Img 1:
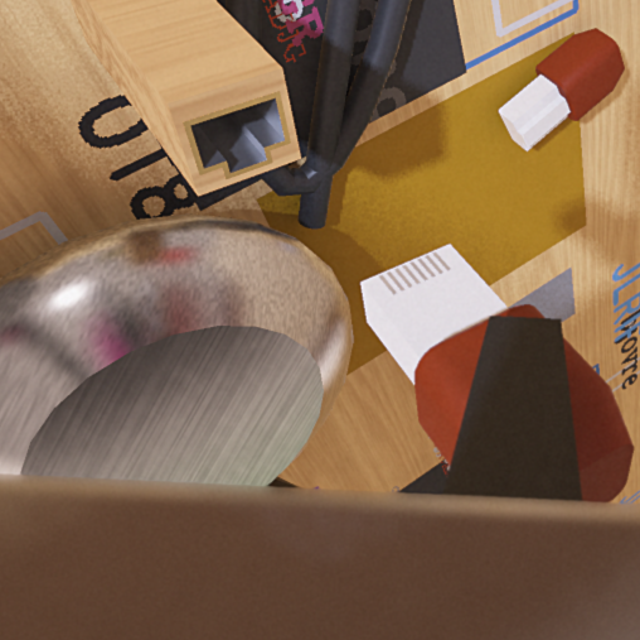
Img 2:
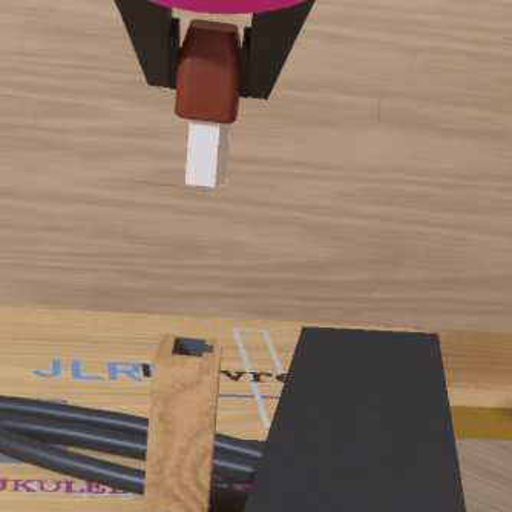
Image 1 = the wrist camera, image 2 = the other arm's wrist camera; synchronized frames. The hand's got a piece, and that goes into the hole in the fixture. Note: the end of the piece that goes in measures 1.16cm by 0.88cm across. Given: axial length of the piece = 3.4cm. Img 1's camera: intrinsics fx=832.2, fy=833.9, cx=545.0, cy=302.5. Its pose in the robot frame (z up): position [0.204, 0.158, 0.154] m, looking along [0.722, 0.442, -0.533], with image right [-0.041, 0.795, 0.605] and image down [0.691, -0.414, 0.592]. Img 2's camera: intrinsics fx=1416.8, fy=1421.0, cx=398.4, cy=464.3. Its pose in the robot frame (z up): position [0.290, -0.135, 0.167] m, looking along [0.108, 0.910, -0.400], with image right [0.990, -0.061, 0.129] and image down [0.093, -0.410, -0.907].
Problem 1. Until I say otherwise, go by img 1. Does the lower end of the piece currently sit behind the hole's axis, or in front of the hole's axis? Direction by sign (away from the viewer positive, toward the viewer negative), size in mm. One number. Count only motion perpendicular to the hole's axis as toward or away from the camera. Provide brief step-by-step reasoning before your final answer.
Img 1: tip at (407, 281), hole at (239, 133)
Img 2: tip at (201, 180), hole at (188, 346)
Let g be the gap along the axis, d the offset away from img 1's camera, and s the offset to the right in img 1
s ≈ 3.8 mm
In img 1 it looks 24.2 mm out along the axis: 0.59 g + 0.81 d - 0.02 s = 24.2
In img 2 it looks 38.1 mm out along the axis: 0.94 g + 0.12 d + 0.32 s = 38.1
Solving: g = 39.0 mm, d = 1.5 mm
Answer: 1.5
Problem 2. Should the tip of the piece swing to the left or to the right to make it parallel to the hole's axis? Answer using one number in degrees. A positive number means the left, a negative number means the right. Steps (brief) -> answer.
Tip at (407, 281)
30 mm back along its center line: (557, 462)
If it were straight, that would be at (564, 457)
The difference has a component of 8.3 px to the left
At about 10.19 px/mm, that's 8.3 / 10.19 = 0.8 mm
Its rear end leans asin(0.8 / 30) = 2° that way, so its tip points to the right
Answer: 2
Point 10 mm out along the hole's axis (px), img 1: (270, 169)
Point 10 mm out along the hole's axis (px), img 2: (191, 306)
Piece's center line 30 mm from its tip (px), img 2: (212, 45)
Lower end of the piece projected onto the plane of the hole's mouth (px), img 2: (189, 341)
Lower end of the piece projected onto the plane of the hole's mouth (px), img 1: (266, 123)
